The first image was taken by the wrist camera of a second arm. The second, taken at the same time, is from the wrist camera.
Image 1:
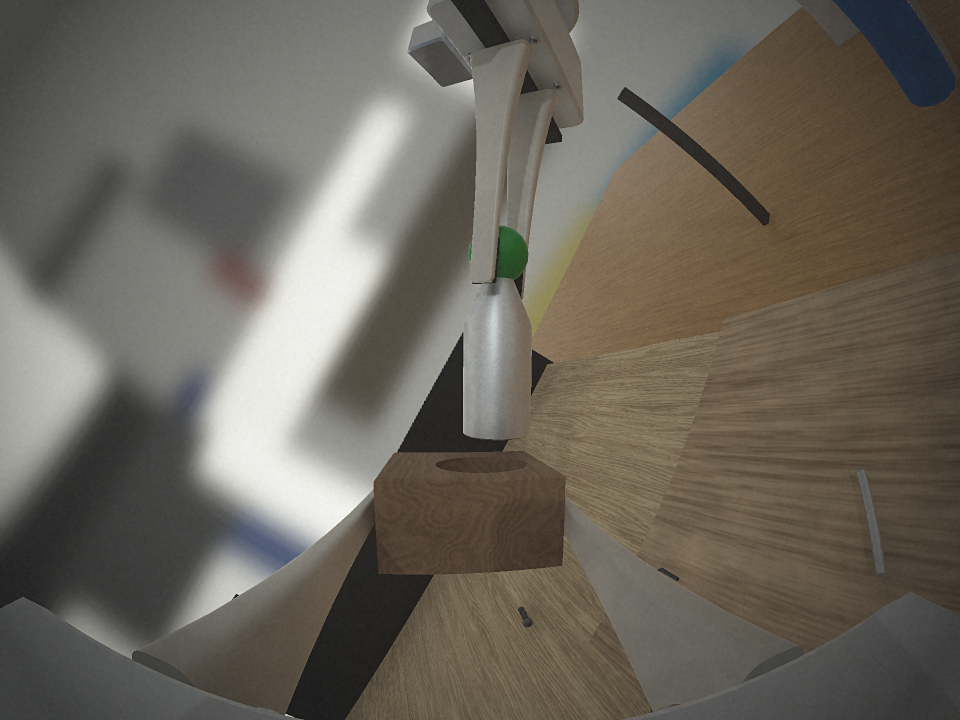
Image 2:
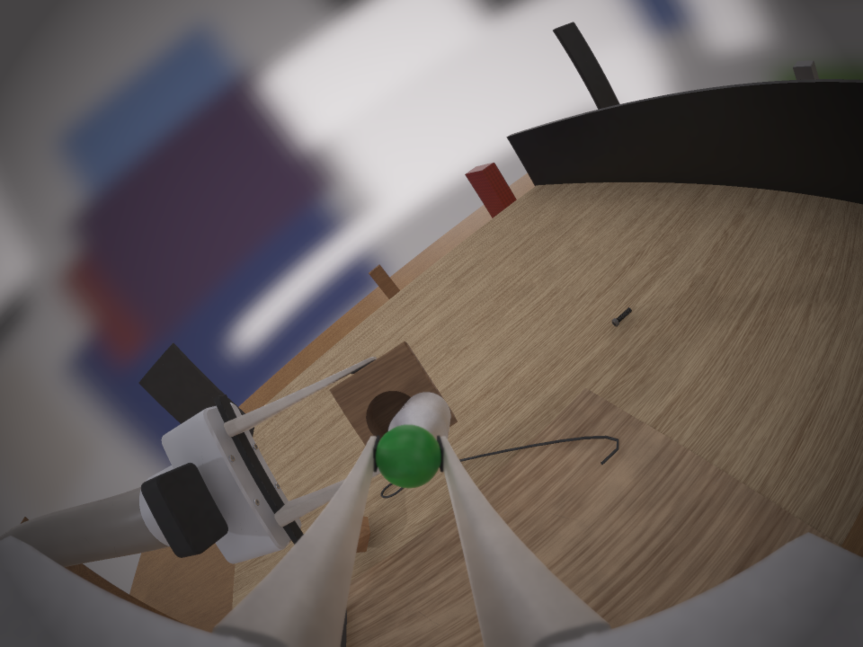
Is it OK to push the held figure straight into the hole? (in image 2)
No. Swing the held figure's back end 5° right and 4° up in the image, pivoting on its leading end. Move the held figure 20 mm left and 3 mm down in the image. Then guide it straight in.
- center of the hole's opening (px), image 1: (481, 464)
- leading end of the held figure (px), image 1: (496, 433)
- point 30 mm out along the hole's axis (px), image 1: (480, 378)
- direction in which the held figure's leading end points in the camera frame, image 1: [-0.01, 1.00, 0.02]
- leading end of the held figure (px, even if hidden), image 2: (426, 415)
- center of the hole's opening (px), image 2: (393, 417)
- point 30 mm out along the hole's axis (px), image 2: (387, 427)
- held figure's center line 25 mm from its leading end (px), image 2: (421, 426)
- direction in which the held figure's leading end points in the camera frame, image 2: [0.08, 0.04, 1.00]
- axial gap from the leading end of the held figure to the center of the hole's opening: 9 mm
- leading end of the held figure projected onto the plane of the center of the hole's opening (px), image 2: (426, 413)
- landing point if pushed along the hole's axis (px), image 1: (496, 455)
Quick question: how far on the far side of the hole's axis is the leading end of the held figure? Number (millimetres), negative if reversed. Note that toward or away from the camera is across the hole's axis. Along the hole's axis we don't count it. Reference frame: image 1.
19
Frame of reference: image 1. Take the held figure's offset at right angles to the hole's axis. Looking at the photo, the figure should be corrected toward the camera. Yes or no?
Yes
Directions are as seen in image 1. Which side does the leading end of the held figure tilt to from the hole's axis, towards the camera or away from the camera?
away
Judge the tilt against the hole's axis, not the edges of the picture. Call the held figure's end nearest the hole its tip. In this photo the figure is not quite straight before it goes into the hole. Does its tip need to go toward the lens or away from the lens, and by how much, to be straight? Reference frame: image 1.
Toward the lens, 6°
